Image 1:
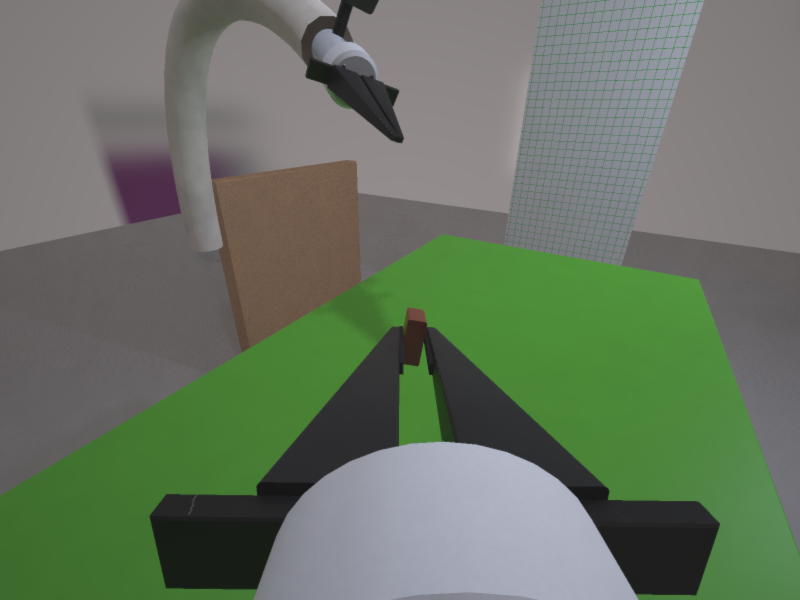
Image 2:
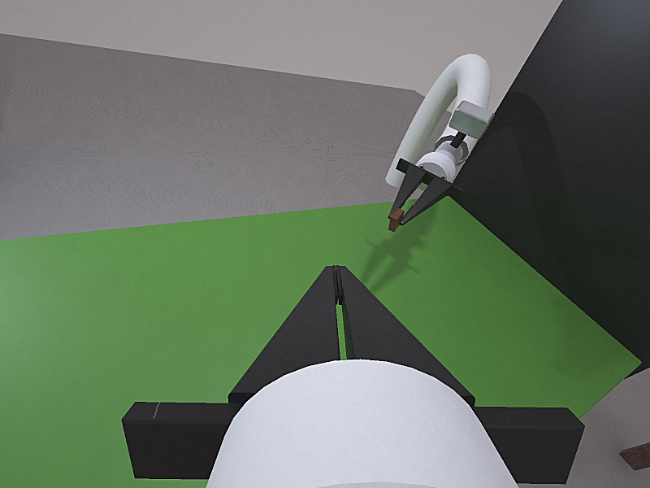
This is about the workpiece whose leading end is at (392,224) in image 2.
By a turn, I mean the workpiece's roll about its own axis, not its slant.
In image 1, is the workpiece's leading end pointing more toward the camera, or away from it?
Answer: away
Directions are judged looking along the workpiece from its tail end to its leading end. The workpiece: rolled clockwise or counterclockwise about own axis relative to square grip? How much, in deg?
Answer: 9° clockwise
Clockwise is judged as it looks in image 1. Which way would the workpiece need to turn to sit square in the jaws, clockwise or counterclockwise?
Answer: counterclockwise
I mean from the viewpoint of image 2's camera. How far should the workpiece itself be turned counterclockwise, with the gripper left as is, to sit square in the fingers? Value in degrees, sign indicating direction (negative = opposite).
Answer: -9
